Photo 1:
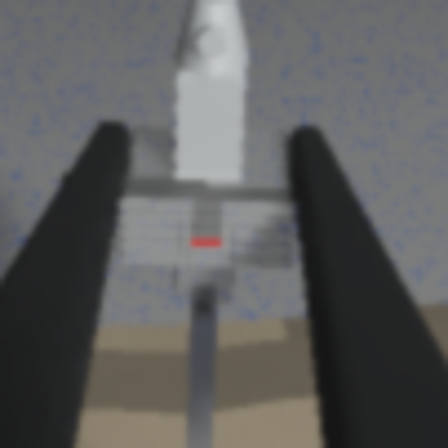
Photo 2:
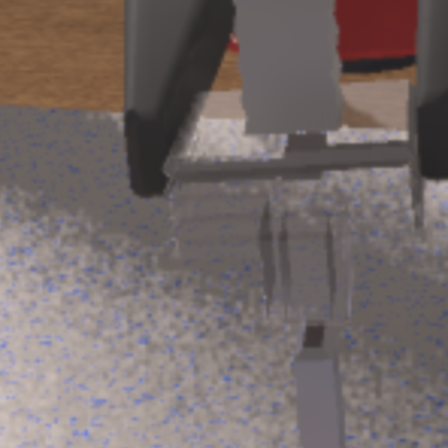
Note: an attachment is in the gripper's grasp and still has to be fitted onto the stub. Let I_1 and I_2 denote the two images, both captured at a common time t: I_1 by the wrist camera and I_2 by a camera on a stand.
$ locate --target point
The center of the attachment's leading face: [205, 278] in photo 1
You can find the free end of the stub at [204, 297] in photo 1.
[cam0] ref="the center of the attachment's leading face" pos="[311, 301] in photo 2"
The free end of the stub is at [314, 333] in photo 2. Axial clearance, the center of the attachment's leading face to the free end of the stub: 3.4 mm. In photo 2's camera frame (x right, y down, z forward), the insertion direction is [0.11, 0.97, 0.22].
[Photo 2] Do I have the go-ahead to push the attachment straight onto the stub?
Yes. It's lined up and straight, so guide it straight on.
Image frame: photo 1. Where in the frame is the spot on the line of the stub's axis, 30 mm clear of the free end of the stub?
[210, 117]
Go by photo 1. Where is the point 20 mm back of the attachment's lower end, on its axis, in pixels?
[208, 158]
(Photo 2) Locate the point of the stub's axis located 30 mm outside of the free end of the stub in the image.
[289, 47]
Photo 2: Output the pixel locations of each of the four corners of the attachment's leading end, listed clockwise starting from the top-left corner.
[276, 279], [354, 276], [349, 325], [266, 328]
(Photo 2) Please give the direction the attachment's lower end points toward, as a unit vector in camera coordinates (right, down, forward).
[0.11, 0.97, 0.22]
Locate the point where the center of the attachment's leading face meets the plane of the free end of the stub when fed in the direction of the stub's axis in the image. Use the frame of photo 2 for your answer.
[314, 333]
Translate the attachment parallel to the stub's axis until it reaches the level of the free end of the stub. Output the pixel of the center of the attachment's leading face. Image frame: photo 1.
[204, 297]
